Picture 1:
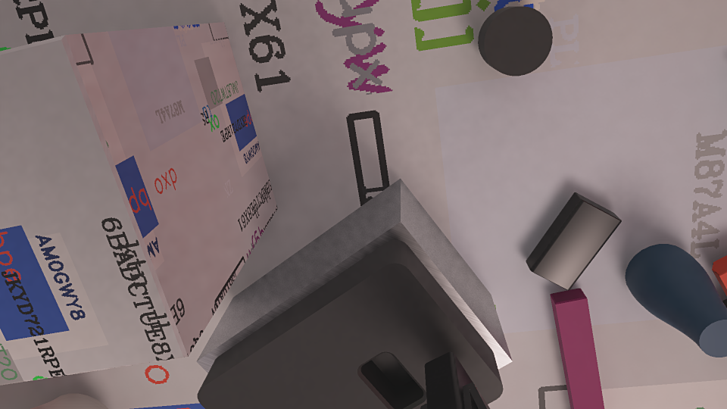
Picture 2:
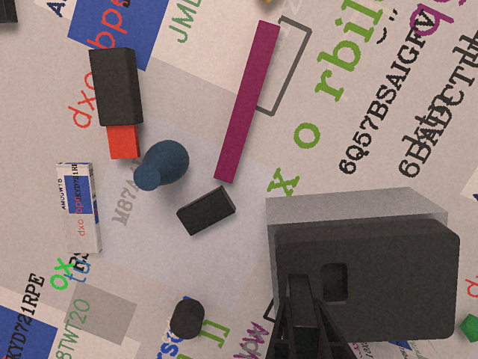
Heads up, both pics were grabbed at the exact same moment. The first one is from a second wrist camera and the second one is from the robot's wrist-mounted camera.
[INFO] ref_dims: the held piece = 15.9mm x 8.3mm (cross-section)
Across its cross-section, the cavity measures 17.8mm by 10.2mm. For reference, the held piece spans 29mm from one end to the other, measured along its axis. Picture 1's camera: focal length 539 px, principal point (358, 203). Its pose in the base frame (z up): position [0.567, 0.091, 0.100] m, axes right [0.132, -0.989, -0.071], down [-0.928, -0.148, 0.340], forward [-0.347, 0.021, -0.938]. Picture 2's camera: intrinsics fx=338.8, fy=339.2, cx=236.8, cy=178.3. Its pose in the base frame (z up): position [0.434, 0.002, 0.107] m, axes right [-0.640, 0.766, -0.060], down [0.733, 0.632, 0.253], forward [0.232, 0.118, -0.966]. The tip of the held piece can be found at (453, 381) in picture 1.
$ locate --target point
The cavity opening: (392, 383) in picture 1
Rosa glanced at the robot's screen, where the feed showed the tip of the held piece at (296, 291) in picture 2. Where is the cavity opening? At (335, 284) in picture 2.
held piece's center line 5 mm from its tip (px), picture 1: (455, 393)
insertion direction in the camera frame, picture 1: [0.07, -0.34, 0.94]
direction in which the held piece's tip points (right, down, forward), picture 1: [0.08, -0.30, 0.95]
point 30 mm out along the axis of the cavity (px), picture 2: (355, 333)
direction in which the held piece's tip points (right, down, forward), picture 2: [0.08, -0.30, 0.95]
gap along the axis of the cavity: 8.0 mm
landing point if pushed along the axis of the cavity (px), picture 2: (294, 280)
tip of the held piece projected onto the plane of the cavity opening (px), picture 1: (450, 361)
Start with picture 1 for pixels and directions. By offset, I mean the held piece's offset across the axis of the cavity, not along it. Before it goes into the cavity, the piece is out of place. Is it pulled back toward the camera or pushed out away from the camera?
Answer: Pulled back
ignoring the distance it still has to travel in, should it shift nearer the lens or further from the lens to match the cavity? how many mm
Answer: further from the lens, 6.7 mm
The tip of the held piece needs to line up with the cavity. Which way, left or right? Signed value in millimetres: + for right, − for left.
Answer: -15.8
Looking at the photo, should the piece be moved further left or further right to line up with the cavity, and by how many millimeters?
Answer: Further left, 15.8 mm
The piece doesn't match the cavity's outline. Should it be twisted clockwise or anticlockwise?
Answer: anticlockwise
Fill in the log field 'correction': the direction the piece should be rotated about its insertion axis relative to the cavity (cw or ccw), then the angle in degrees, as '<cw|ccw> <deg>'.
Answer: ccw 6
